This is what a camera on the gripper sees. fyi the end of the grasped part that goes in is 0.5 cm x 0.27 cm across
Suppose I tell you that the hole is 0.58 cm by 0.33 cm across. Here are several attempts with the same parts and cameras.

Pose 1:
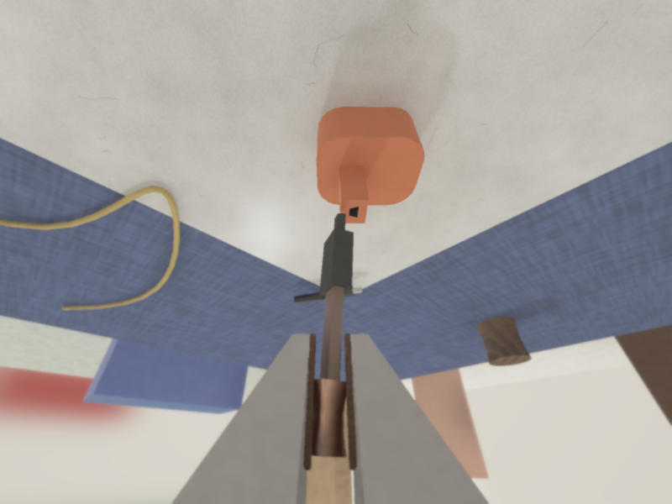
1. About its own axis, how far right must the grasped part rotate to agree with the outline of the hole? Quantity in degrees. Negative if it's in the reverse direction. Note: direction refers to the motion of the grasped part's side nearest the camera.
-20.0
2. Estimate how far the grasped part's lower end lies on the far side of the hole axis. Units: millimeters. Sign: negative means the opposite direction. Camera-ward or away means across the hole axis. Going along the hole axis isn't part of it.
-1.0
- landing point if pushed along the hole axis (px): (339, 211)
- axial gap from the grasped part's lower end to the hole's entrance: 2.6 mm

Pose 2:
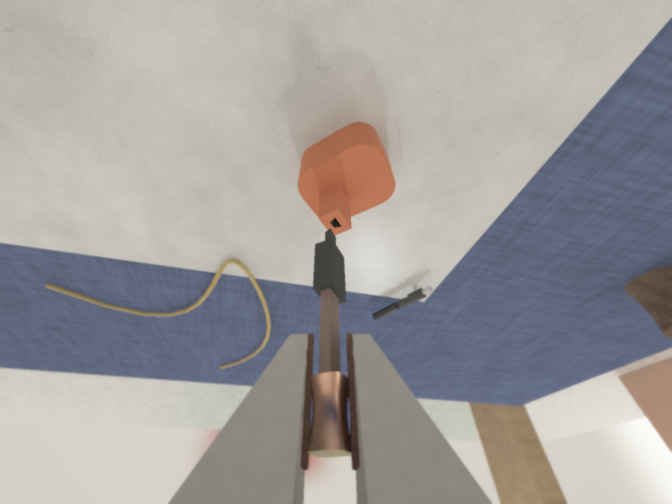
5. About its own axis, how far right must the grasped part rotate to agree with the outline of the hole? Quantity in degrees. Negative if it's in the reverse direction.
-5.3
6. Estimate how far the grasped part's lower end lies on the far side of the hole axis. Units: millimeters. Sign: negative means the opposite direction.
-4.3
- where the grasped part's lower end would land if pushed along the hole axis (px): (329, 215)
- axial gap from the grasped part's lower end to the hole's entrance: 10.6 mm

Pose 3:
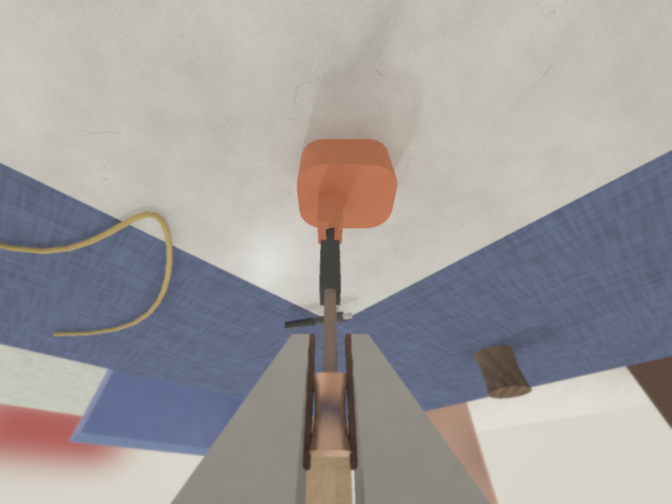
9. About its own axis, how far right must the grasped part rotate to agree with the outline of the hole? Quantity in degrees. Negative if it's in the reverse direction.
0.0
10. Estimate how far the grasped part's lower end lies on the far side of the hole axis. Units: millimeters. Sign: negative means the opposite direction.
0.0
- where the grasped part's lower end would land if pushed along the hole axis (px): (330, 233)
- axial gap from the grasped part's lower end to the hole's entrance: 0.2 mm

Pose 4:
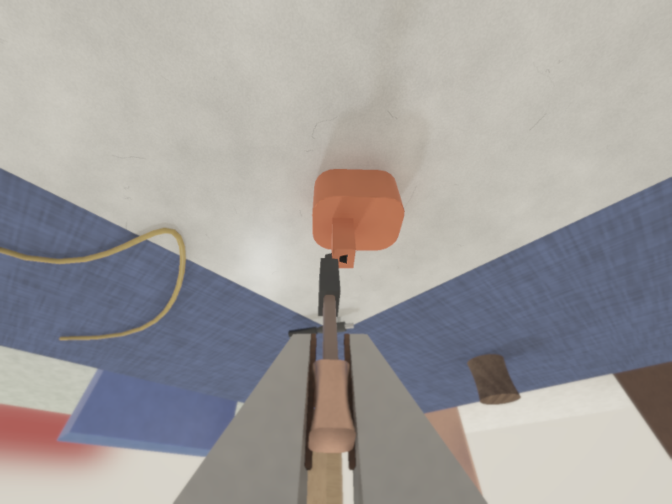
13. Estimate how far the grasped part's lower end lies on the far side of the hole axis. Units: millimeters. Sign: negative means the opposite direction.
-2.4
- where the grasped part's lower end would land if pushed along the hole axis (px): (328, 255)
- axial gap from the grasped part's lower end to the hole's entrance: 1.3 mm

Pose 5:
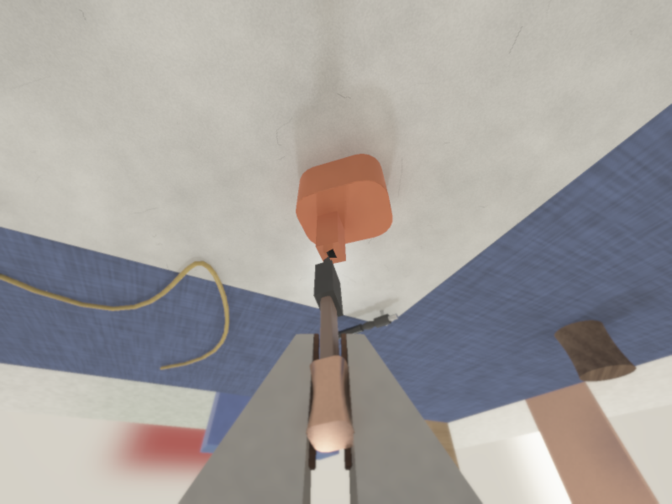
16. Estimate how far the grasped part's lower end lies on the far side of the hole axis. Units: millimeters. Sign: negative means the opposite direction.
+2.4
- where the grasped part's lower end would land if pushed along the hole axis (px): (327, 258)
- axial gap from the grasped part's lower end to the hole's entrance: 2.1 mm

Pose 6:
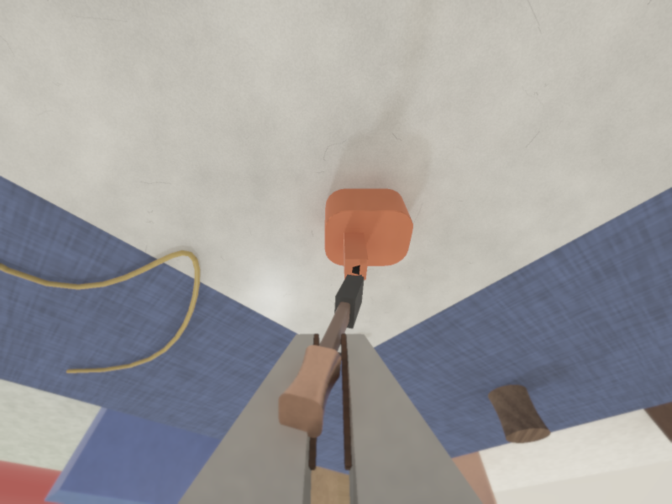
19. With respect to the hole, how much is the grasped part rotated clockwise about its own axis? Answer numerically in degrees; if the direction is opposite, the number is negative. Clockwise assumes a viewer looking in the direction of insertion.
0.0
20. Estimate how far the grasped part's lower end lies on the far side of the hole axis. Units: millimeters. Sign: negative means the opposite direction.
+1.2
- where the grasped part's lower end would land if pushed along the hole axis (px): (357, 271)
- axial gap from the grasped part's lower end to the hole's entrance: 4.5 mm

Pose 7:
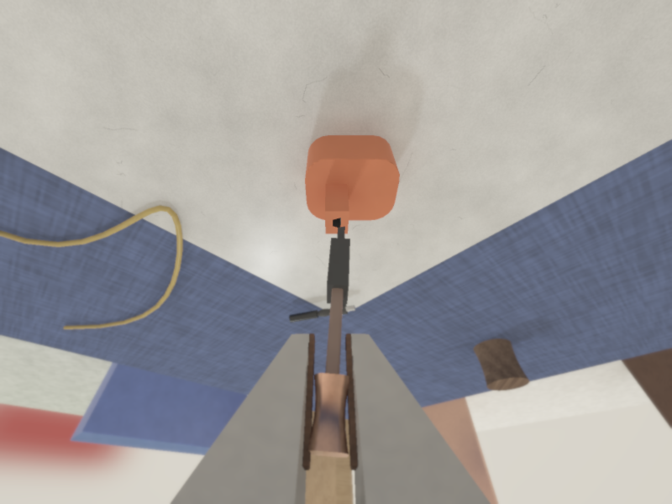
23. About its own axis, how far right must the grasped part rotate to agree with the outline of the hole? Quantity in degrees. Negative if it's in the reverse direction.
0.0
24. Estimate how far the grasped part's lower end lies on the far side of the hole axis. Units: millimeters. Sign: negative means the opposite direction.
-3.2
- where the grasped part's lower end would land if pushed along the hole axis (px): (340, 216)
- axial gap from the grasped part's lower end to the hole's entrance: 8.2 mm

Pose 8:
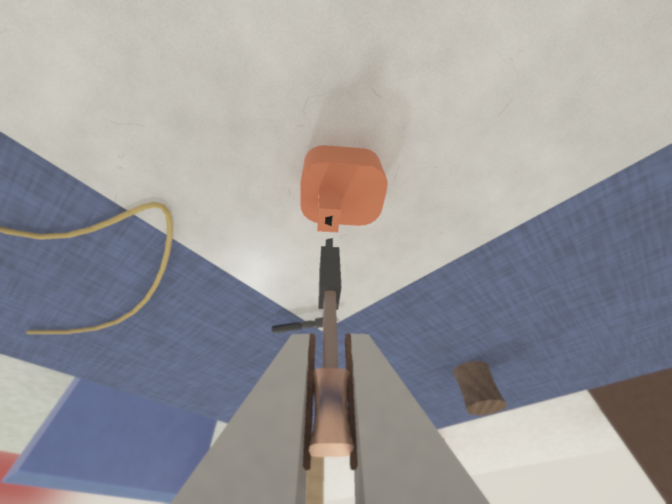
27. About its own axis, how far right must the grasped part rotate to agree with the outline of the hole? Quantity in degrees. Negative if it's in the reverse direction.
0.0
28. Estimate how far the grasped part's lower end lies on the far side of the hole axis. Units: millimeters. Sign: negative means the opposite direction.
+0.1
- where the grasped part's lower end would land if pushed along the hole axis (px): (328, 221)
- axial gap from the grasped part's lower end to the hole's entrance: 14.8 mm
